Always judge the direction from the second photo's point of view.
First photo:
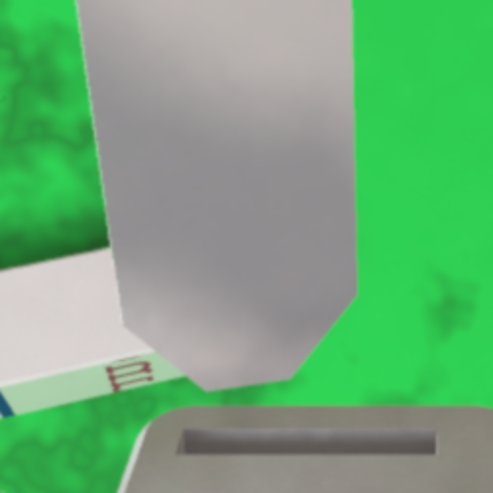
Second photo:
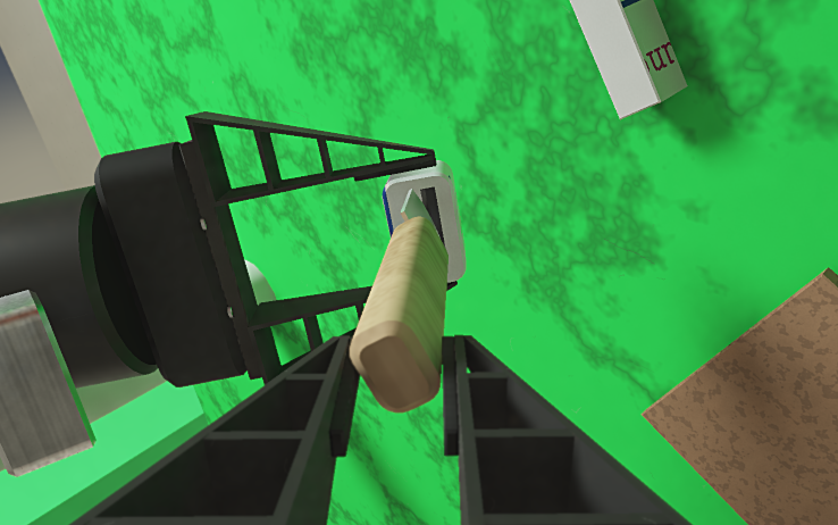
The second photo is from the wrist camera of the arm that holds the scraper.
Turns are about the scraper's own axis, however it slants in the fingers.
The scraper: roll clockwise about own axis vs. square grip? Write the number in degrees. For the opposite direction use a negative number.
-28
